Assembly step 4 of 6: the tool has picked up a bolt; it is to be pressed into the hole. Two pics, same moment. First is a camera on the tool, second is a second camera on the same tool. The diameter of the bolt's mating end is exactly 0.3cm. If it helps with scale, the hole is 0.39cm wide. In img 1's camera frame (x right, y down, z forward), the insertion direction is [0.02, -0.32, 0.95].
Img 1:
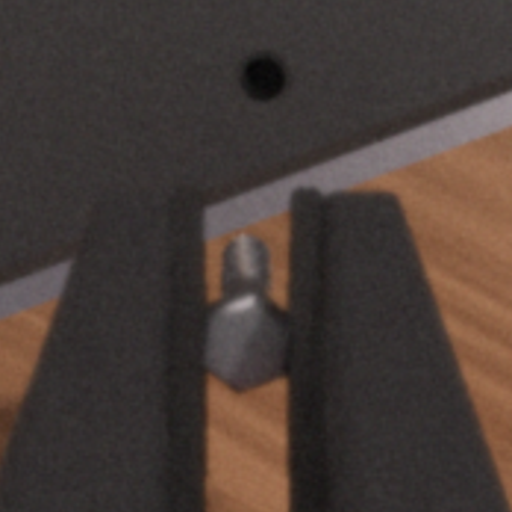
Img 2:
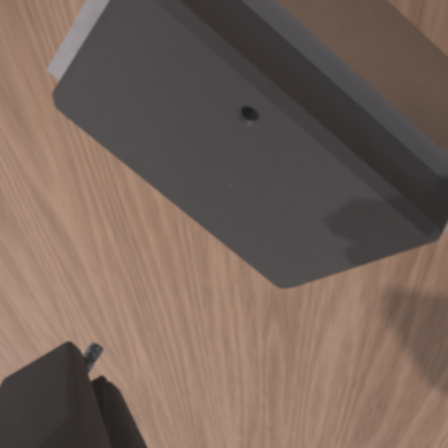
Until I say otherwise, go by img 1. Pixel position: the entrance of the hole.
(262, 81)
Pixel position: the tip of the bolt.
(246, 258)
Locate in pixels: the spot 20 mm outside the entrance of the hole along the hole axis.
(258, 131)
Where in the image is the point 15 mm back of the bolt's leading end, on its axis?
(246, 336)
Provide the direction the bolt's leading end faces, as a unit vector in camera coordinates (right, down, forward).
[0.00, -0.32, 0.95]
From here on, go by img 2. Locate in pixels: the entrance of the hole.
(248, 116)
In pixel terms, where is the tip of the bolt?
(97, 346)
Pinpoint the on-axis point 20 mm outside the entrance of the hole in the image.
(201, 189)
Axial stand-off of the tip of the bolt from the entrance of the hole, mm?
58 mm
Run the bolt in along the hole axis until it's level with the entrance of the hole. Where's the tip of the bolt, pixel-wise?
(245, 116)
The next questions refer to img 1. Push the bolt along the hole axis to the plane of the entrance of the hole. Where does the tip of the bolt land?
(262, 73)
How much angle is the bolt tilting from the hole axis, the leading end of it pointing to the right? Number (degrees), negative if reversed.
-1
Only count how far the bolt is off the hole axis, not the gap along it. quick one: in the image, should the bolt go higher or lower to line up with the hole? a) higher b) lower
b
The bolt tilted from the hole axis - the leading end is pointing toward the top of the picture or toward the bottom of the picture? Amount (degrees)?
0 deg
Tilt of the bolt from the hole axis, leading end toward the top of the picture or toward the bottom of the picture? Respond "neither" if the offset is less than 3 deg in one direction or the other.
neither
